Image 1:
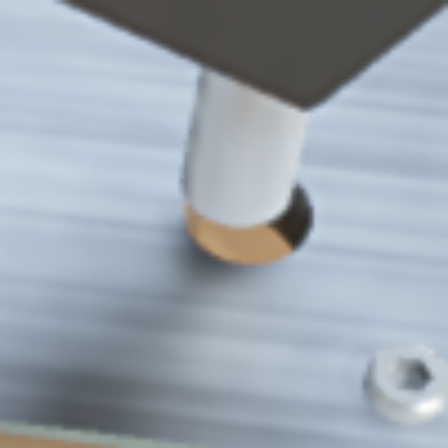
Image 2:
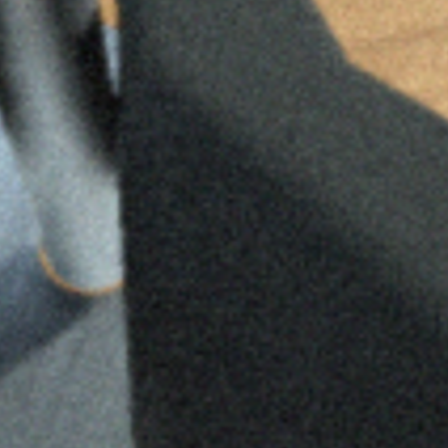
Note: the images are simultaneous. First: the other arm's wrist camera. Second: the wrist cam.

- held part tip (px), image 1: [235, 184]
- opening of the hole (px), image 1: [247, 211]
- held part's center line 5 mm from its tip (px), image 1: [248, 118]
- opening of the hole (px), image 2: [93, 238]
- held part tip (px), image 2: [92, 242]
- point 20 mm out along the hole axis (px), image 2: [93, 120]
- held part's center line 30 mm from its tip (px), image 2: [42, 45]
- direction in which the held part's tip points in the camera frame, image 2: [0.02, 0.49, 0.87]
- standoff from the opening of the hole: 2.6 mm
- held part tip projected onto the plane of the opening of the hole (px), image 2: [92, 255]
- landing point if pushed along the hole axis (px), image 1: [227, 214]
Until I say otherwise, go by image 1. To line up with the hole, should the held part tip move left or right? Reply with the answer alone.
right
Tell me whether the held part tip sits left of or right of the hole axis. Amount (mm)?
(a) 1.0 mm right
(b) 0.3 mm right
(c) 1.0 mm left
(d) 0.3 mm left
c
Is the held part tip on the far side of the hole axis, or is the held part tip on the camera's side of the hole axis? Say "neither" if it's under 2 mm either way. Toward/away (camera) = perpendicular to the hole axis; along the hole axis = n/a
neither
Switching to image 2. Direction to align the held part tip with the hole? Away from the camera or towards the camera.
away
